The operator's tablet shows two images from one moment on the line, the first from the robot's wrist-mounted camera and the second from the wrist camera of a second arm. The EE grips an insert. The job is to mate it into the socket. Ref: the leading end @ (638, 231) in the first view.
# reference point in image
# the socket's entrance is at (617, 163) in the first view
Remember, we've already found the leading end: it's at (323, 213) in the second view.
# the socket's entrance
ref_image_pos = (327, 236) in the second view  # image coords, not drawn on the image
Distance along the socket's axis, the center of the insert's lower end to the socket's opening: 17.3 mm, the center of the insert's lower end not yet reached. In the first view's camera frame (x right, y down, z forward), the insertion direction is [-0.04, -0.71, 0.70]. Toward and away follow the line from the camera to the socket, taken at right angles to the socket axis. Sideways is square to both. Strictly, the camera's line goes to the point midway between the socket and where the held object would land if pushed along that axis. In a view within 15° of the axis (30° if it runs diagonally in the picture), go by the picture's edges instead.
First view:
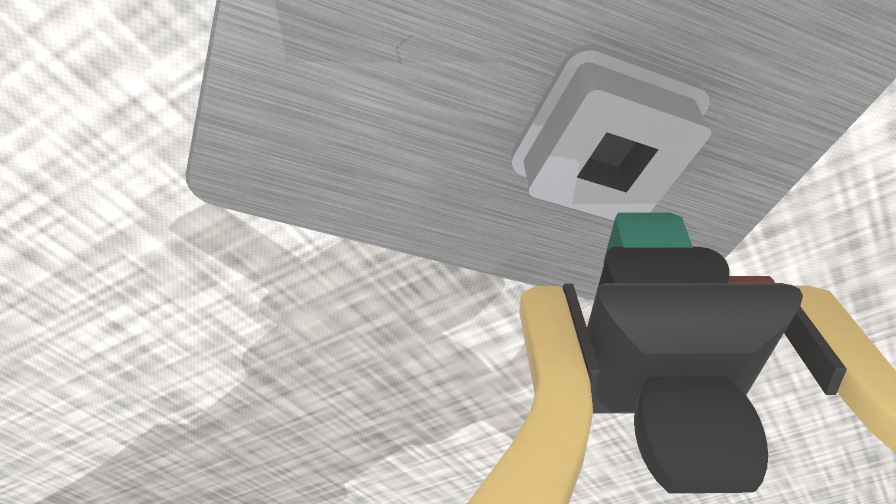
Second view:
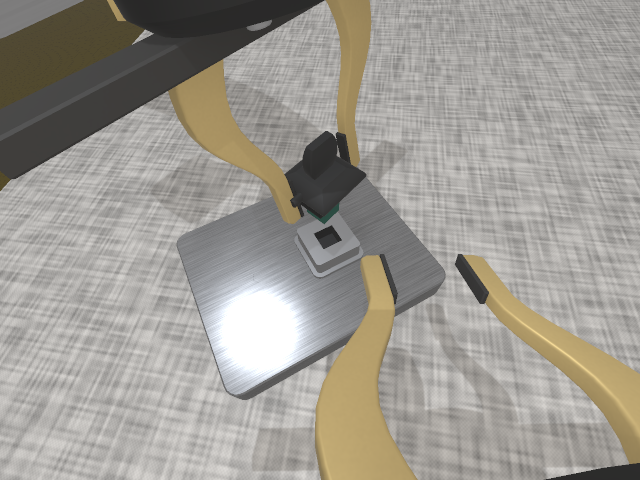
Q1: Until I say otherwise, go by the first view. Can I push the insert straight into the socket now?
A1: Not yet. Twist the insert 20° clockwise, as seen from its rear end. Shift the insert 1.4 mm to the far side. Then push it straight in.
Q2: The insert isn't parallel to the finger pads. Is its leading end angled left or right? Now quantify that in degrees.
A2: 0°
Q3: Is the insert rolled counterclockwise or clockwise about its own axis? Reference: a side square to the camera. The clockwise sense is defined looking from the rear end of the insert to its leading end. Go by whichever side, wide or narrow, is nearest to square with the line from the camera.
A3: Clockwise
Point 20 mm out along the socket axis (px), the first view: (645, 251)
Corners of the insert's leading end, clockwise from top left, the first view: (618, 212), (670, 212), (658, 249), (608, 249)
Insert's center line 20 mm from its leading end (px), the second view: (321, 181)
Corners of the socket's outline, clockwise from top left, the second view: (313, 233), (331, 225), (342, 240), (323, 249)
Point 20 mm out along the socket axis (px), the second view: (326, 210)
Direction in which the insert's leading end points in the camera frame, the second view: [0.04, 0.52, 0.86]
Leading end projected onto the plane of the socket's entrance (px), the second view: (324, 236)
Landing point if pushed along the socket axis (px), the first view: (614, 157)
